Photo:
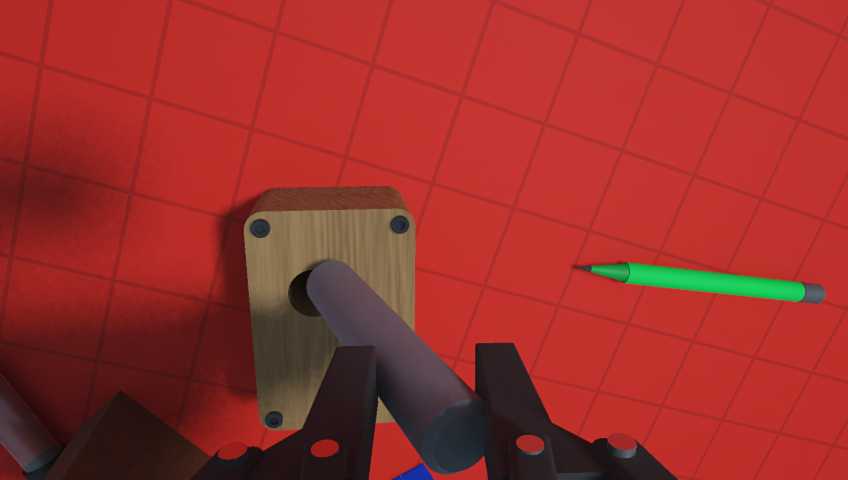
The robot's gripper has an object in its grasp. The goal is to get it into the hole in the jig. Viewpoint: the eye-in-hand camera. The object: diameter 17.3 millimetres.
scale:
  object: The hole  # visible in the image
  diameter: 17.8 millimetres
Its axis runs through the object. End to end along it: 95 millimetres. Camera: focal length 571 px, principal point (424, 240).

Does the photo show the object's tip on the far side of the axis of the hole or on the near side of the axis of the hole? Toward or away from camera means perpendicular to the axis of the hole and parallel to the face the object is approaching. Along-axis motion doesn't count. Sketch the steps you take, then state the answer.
Leading end at (329, 282), hole at (314, 293)
Gap along the axis ≈ 3.0 mm
Pushed straight in, it lands at (330, 279)
Its miss has a component of 14.8 px to the near side
Scale that way ≈ 2.67 px/mm
Offset = 14.8 / 2.67 = 5.5 mm
=> Near side
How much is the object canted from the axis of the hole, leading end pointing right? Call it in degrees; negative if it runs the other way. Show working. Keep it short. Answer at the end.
Leading end at (329, 282)
50 mm back along its center line: (382, 345)
If it were straight, that would be at (328, 351)
The difference has a component of 54.1 px right
At about 3.78 px/mm, that's 54.1 / 3.78 = 14.3 mm
Its back end leans asin(14.3 / 50) = 17° that way, so its leading end points left
=> -17
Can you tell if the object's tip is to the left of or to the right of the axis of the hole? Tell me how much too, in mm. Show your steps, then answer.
Leading end at (329, 282), hole at (314, 293)
Gap along the axis ≈ 3.0 mm
Pushed straight in, it lands at (330, 279)
Its miss has a component of 15.2 px right
Scale that way ≈ 2.9 px/mm
Offset = 15.2 / 2.9 = 5.2 mm
=> 5.2 mm right
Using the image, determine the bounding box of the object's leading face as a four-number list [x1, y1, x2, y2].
[311, 264, 348, 300]
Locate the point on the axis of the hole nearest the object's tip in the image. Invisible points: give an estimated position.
(313, 296)
